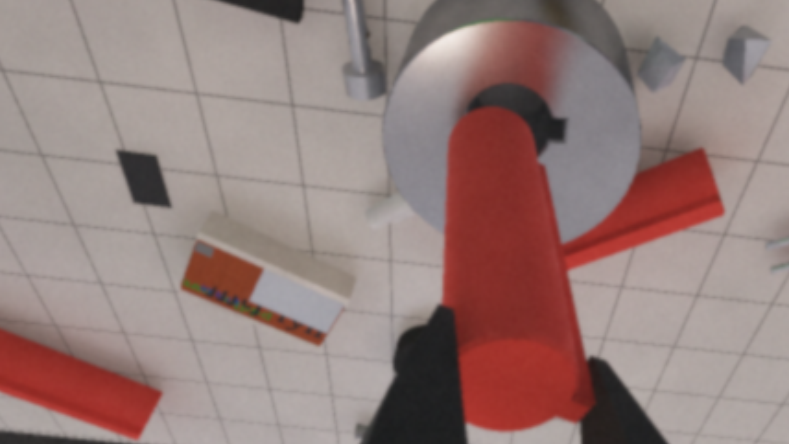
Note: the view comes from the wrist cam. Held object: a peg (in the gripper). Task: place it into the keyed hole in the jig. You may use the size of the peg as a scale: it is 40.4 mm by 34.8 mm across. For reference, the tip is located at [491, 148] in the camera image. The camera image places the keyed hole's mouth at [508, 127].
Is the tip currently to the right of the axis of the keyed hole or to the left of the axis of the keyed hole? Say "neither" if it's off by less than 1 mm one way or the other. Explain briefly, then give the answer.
Tip at [491, 148], keyed hole at [508, 127]
Gap along the axis ≈ 8.4 mm
Pushed straight in, it lands at [492, 137]
Its miss has a component of 15.0 px to the left
Scale that way ≈ 2.45 px/mm
Offset = 15.0 / 2.45 = 6.1 mm
Answer: left
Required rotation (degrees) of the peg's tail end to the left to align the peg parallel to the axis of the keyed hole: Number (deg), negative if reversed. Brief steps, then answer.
Tip at [491, 148]
50 mm back along its center line: [495, 212]
If it were straight, that would be at [482, 223]
The difference has a component of 12.6 px to the right
At about 2.9 px/mm, that's 12.6 / 2.9 = 4.3 mm
Its tail end leans asin(4.3 / 50) = 5° that way, so its tip points to the left
Answer: 5
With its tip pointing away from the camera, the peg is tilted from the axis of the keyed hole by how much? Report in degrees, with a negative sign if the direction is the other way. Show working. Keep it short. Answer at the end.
If it were straight, the peg would be seen about 30° from end-on
It's seen about 25° from end-on
Its tail end leans 30 - 25 = 5° nearer to the camera, so its tip points further from the camera
Answer: 5
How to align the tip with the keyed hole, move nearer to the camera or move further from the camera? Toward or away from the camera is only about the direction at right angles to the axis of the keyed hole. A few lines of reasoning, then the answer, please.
Tip at [491, 148], keyed hole at [508, 127]
Gap along the axis ≈ 8.4 mm
Pushed straight in, it lands at [492, 137]
Its miss has a component of 11.8 px further from the camera
Scale that way ≈ 2.24 px/mm
Offset = 11.8 / 2.24 = 5.3 mm
Answer: nearer
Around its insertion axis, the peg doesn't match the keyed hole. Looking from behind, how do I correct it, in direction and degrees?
Counter-clockwise by 27°
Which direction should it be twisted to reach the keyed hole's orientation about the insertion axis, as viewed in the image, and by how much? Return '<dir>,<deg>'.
counterclockwise,27
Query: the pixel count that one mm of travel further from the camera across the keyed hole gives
2.3
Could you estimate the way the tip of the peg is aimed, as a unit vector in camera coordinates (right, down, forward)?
[-0.04, -0.65, 0.76]
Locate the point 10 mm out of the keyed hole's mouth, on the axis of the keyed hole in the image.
[507, 140]
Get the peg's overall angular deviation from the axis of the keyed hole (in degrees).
8
